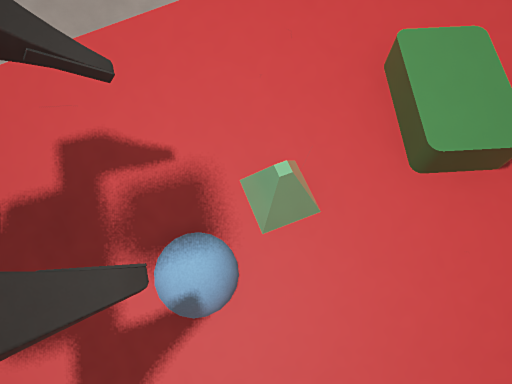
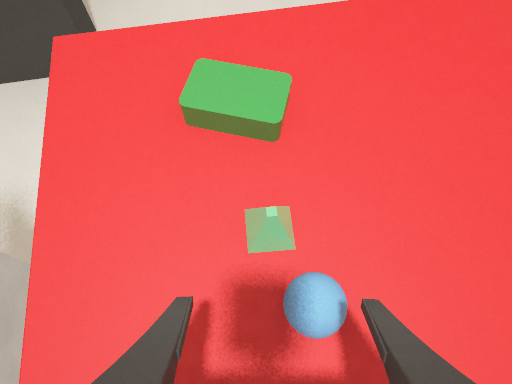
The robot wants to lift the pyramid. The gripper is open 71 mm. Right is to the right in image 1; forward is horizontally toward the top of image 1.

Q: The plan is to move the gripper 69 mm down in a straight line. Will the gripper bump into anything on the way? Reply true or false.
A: true
